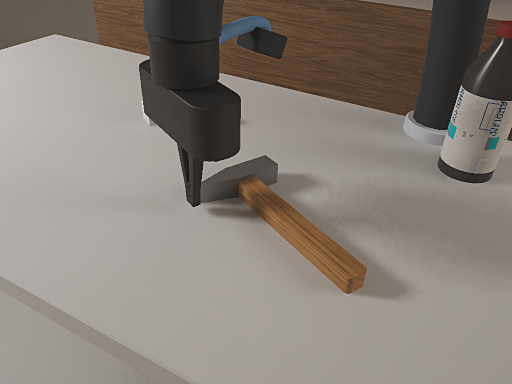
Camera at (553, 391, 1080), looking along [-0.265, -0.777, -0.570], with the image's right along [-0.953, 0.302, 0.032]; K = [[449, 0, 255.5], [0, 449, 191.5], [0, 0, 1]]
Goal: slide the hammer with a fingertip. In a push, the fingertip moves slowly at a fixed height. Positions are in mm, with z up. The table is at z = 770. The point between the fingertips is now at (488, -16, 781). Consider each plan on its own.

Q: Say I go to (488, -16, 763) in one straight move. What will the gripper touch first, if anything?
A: The table

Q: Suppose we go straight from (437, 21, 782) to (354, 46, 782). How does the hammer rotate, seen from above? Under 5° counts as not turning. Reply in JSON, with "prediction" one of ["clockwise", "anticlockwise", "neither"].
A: {"prediction": "anticlockwise"}

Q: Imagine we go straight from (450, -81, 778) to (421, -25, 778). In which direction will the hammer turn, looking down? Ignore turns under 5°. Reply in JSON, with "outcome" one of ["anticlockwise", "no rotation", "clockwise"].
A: {"outcome": "anticlockwise"}

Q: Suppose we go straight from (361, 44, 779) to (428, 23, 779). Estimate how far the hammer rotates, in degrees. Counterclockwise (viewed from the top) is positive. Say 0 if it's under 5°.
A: -34

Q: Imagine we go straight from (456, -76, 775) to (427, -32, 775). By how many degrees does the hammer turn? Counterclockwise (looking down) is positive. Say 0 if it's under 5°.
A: 20

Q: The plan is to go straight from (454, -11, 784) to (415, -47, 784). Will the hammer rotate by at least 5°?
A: Yes

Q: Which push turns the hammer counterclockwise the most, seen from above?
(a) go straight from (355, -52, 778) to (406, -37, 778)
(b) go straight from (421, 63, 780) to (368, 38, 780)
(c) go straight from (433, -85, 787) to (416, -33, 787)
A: (b)

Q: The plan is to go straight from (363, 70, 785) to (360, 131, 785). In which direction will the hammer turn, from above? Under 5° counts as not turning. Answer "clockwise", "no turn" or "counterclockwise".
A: no turn

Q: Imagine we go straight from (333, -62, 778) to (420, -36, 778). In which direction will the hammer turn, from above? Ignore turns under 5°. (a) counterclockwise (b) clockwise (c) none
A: c

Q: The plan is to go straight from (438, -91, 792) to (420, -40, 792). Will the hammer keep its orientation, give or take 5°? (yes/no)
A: yes
